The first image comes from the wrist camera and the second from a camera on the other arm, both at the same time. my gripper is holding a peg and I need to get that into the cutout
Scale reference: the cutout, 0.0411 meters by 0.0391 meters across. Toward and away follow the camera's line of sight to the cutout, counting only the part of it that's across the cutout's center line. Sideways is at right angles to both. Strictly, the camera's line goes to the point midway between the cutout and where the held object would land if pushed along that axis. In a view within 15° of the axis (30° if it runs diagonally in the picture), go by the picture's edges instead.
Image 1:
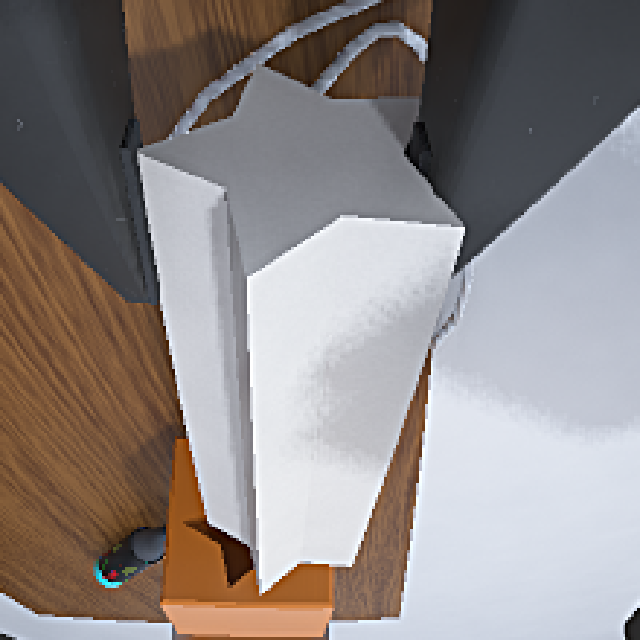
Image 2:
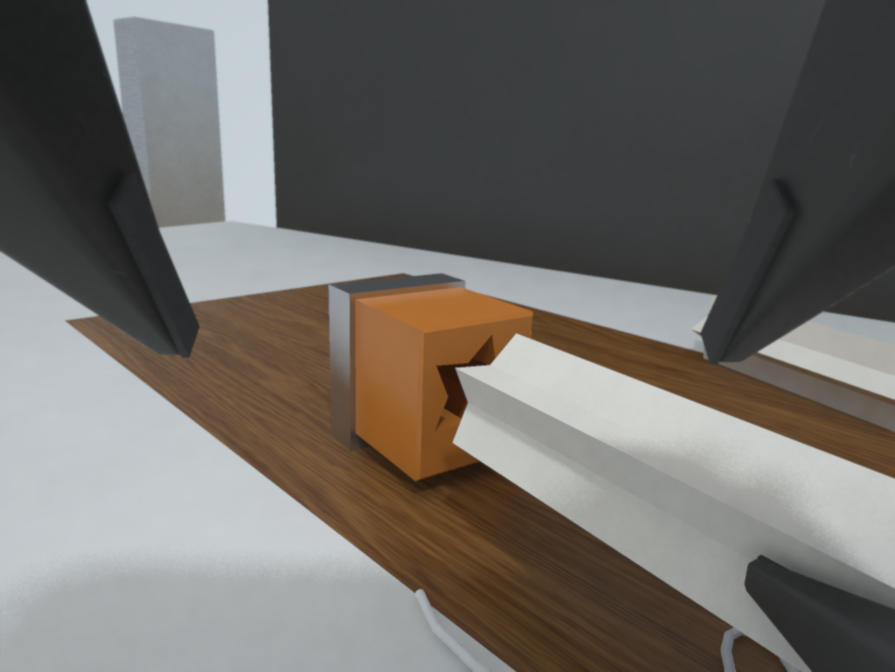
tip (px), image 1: (286, 523)
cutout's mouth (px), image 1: (253, 524)
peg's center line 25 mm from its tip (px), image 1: (288, 488)
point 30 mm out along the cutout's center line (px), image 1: (251, 486)
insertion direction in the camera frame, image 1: [-0.01, 0.65, 0.76]
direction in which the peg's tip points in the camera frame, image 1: [0.00, 0.64, 0.76]
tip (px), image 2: (497, 395)
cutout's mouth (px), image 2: (474, 390)
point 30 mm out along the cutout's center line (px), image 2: (529, 419)
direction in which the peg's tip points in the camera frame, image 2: [-0.57, -0.25, 0.78]
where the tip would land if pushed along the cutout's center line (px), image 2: (454, 373)
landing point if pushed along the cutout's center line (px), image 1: (284, 550)

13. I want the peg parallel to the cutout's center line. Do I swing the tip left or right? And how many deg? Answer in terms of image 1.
0 degrees

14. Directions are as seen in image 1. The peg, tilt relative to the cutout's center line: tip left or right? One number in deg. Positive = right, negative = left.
0

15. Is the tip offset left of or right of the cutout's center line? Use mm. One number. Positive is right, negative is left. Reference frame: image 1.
9.4

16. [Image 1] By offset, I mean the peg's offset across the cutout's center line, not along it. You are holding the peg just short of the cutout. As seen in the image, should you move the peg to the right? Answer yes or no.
No

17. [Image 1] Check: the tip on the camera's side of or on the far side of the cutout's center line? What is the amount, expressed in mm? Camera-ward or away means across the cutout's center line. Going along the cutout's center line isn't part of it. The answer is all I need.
8.4 mm to the camera's side

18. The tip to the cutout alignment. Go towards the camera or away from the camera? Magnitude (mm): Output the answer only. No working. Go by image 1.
8.4 mm away

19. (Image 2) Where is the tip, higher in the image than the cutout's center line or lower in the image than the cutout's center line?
higher

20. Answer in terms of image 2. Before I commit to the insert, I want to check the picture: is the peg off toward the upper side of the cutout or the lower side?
It's off toward the upper side in the picture.
